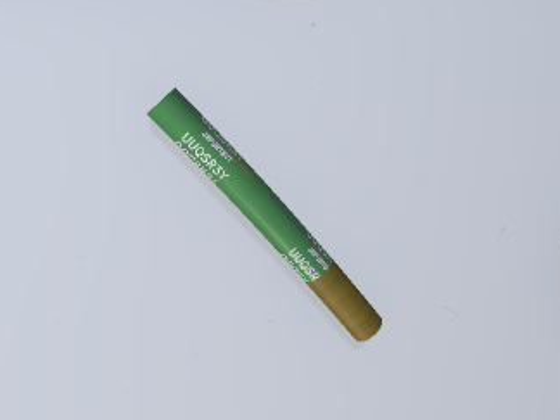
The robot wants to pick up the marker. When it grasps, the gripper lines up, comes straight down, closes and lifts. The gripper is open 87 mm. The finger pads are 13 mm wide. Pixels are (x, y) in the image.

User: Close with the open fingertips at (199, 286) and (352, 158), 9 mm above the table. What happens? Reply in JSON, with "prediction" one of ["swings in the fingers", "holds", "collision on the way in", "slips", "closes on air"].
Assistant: {"prediction": "holds"}
